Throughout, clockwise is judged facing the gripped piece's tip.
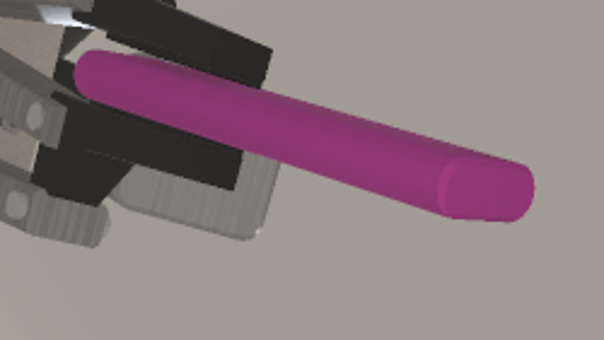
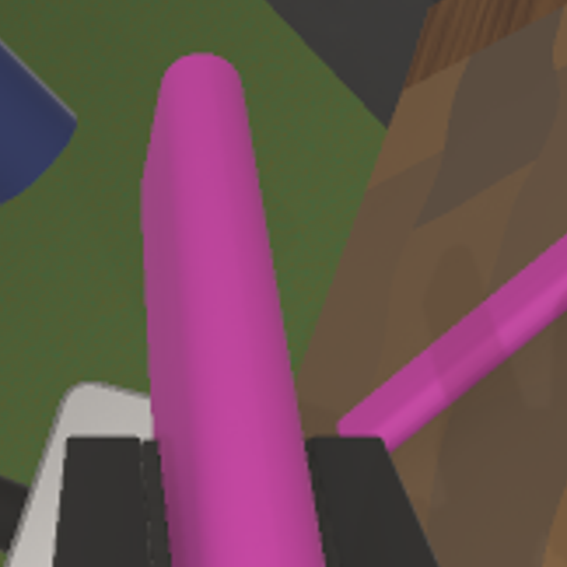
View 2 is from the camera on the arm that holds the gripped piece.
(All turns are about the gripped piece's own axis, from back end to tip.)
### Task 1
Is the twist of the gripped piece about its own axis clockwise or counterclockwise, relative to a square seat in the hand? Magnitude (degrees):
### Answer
counterclockwise, 9 deg

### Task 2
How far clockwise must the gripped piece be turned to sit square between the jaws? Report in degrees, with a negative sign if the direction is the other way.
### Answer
9
